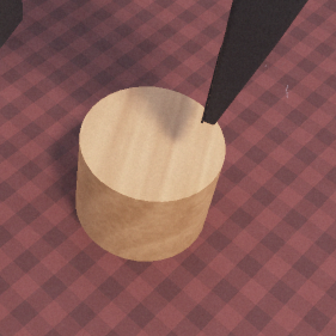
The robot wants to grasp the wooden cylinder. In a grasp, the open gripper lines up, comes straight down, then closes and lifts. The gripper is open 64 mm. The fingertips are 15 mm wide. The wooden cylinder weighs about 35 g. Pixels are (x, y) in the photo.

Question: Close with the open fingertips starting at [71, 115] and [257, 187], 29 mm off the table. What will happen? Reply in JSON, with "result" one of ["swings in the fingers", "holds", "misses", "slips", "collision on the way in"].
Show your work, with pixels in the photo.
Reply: Way in: clear.
The fingers overlap it by 7 mm from their tips.
Width at the pads: 45 mm
Once gripped, the pads press on it head-on.
Weight: about 35 g
Center of mass: [146, 173], 3 mm horizontally from the middle of where it's gripped
The pads can hold that.
Answer: {"result": "holds"}
